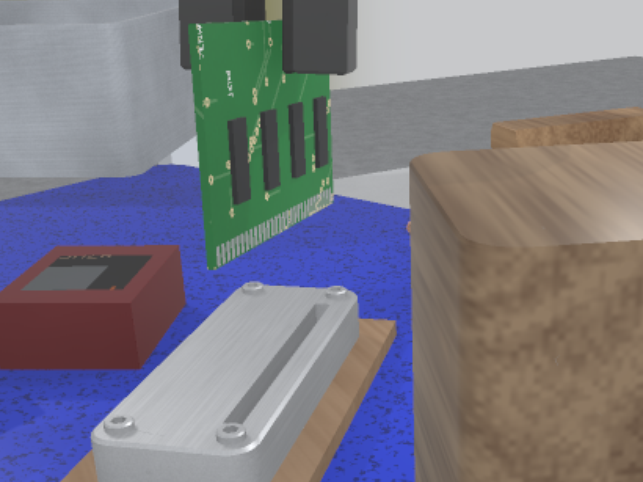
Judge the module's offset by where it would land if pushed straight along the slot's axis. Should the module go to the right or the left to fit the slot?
It should go to the left.

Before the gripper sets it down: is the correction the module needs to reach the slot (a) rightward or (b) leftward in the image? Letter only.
b

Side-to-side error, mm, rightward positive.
1.1 mm

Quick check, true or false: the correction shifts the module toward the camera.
False

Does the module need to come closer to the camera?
No.

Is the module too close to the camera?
Yes.

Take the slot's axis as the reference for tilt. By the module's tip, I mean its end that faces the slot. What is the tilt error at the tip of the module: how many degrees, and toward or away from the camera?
4° toward the camera

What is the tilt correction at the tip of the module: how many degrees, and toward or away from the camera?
4° away from the camera

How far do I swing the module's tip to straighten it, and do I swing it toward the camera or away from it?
4°, away from the camera
